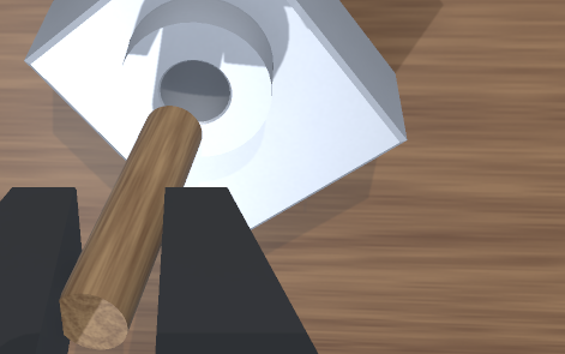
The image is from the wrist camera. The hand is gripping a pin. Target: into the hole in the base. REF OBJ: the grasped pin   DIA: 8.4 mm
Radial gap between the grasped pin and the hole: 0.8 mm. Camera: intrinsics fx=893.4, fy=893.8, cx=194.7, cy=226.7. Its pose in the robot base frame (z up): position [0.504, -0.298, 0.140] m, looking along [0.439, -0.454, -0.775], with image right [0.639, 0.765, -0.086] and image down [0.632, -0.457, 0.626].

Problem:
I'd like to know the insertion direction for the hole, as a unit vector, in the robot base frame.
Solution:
[0.00, 0.00, -1.00]

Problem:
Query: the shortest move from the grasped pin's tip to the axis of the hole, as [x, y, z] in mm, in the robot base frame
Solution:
[-1.5, 4.8, 0.0]

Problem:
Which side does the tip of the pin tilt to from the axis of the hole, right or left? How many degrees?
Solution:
right, 7.3 degrees

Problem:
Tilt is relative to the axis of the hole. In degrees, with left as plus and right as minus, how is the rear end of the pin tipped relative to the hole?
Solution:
+7.3°

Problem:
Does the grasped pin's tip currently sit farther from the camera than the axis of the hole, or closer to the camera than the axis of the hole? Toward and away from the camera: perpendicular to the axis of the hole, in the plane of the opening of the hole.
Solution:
farther

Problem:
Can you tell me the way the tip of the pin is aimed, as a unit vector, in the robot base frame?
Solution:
[0.08, 0.10, -0.99]

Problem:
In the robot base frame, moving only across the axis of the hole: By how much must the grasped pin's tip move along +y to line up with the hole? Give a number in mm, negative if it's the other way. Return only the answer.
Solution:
5

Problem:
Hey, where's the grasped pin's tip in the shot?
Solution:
[173, 131]

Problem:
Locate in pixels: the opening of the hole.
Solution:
[194, 93]

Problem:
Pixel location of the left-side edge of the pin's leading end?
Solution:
[145, 124]

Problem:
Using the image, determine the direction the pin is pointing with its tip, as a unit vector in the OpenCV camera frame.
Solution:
[0.21, -0.61, 0.76]

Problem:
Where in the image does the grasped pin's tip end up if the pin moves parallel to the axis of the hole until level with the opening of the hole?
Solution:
[176, 117]

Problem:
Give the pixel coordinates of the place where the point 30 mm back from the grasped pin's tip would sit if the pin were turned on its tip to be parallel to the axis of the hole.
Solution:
[146, 272]
